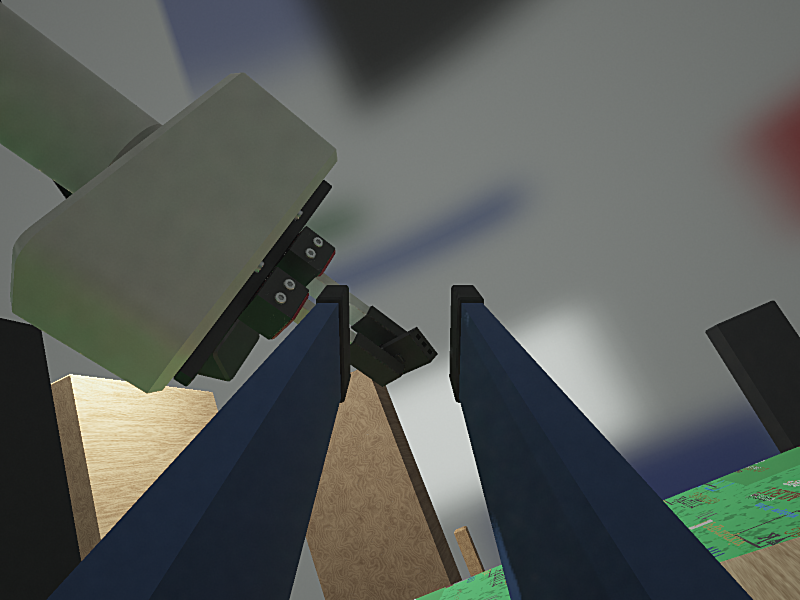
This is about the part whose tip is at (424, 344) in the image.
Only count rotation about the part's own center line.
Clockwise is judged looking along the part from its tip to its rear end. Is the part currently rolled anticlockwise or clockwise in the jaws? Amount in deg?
Clockwise, 17.1 degrees
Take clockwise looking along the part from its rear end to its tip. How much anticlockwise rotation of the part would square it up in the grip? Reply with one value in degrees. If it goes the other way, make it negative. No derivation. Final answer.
-17.1
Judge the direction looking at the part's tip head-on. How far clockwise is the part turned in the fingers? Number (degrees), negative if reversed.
17.1
